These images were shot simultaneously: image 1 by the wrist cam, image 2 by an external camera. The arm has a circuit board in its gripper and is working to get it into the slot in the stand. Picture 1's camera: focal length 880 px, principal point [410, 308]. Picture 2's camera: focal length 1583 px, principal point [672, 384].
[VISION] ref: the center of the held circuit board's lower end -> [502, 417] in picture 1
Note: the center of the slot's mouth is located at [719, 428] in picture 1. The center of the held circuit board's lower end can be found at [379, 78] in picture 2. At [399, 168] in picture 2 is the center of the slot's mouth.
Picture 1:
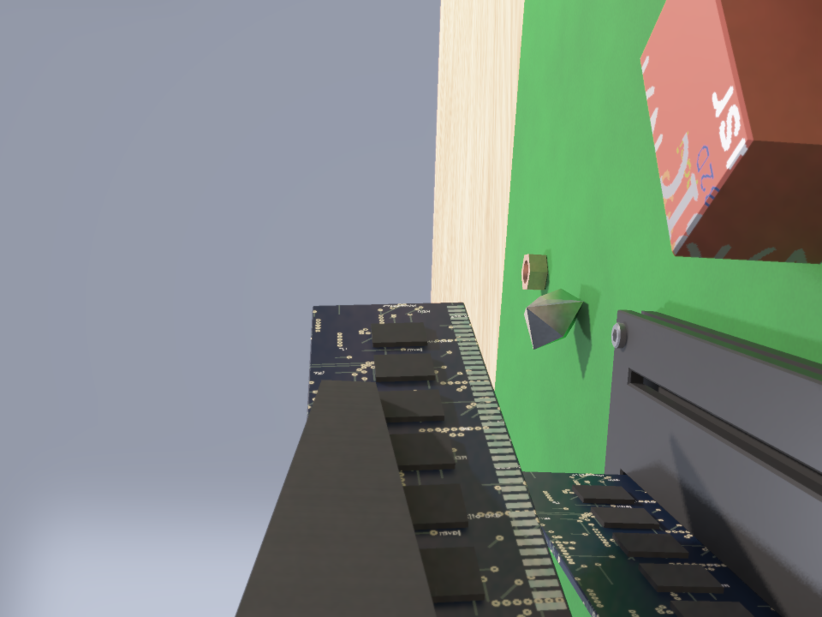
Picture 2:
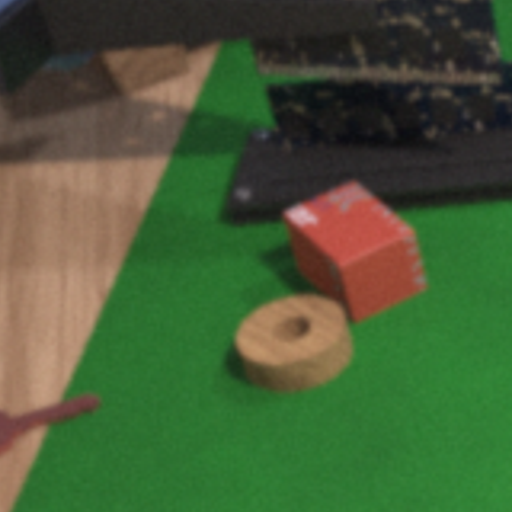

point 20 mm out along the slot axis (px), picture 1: [605, 424]
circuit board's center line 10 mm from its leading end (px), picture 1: [443, 419]
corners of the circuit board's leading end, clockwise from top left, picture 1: [465, 306], [568, 602], [567, 613], [465, 313]
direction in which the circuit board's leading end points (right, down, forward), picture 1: [1.00, -0.02, 0.08]
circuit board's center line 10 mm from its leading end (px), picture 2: [373, 52]
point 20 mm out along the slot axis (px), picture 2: [389, 121]
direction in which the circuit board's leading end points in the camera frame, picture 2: [0.09, 0.80, 0.59]
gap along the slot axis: 38 mm
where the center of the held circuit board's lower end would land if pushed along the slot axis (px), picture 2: [400, 169]
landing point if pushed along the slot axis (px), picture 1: [719, 425]

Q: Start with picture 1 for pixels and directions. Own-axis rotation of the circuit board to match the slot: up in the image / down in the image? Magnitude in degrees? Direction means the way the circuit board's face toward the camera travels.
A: 17.4° up

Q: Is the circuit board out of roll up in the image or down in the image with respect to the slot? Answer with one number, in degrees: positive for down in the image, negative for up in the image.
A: 17.4

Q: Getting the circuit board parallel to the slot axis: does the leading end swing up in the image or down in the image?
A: down

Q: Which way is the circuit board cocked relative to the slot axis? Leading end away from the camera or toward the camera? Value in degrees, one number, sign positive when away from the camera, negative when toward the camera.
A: -0.8

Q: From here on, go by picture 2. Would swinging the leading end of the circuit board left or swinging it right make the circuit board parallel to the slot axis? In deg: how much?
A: 0.7° right

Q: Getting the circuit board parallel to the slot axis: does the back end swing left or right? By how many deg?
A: 0.7° left
